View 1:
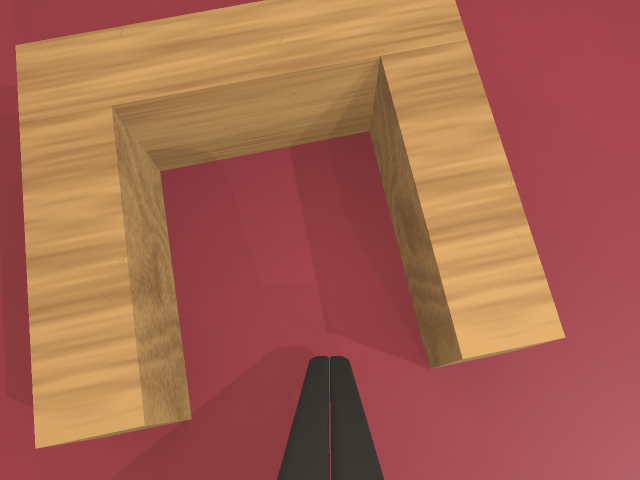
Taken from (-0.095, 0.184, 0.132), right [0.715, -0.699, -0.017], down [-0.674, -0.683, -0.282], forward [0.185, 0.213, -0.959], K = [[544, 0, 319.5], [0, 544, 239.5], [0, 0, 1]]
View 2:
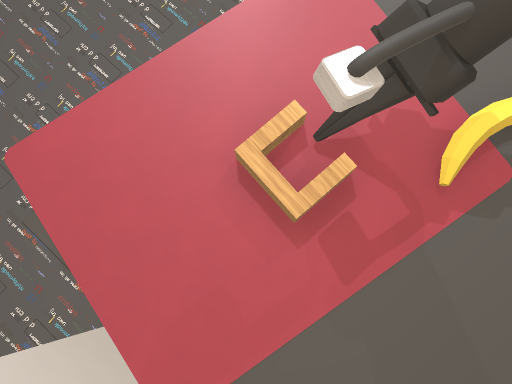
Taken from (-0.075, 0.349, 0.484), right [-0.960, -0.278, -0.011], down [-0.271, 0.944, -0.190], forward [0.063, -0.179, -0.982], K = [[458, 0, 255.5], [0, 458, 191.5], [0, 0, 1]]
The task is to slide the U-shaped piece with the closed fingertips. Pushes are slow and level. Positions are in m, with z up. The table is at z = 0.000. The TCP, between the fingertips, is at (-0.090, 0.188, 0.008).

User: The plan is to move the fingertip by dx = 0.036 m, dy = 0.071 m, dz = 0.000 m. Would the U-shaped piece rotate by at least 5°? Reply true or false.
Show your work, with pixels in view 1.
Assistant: The push goes from (329, 368) to (235, 70).
In view 1, it goes mostly up.
The center of mass is at (267, 174). Projected to the push's height, it's at (271, 188).
The push's line passes through the center of mass.
Pushing up, through the center of mass, slides it with almost no turn.
Answer: false
